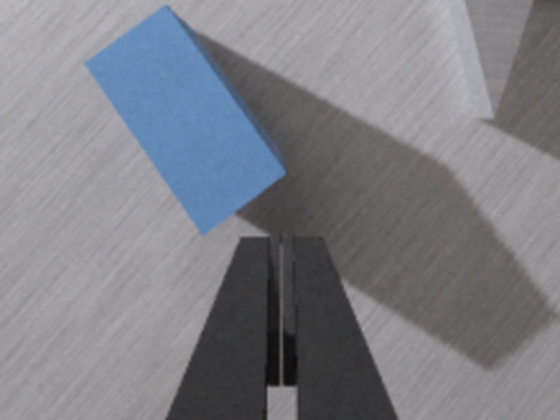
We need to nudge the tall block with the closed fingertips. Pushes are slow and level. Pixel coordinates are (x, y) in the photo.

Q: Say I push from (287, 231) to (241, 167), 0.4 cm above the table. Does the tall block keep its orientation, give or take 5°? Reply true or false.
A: true
